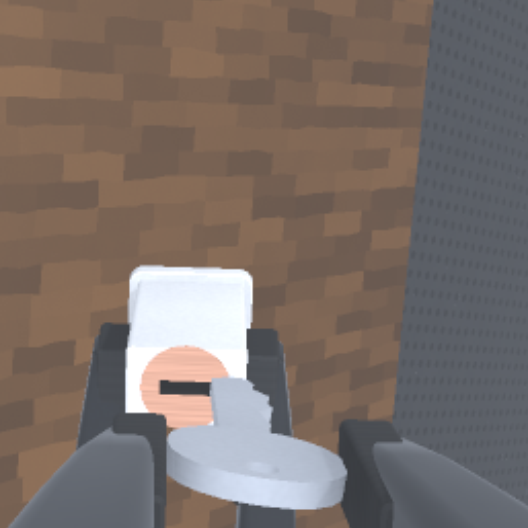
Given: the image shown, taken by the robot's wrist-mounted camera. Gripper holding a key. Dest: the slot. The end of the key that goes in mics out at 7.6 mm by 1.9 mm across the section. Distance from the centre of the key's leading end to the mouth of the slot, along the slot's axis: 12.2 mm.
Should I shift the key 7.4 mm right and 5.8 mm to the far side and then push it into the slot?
No. That move goes the wrong way. Swing the key's back end 10 deg to the far side, pivoting on its tip. Turn it 7 deg counterclockwise, as seen from its back end. Move the key 7.4 mm left and 5.8 mm to the far side. Then guide it straight in.
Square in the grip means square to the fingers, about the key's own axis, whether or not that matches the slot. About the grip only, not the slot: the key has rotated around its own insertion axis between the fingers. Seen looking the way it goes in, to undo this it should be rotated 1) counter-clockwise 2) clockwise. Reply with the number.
1
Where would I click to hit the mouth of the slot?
(185, 388)
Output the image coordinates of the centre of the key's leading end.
(237, 384)
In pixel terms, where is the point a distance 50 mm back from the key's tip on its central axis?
(260, 490)
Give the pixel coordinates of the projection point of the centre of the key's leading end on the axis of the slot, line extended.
(183, 421)
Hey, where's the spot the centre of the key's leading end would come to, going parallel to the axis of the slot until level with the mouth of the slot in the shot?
(236, 352)
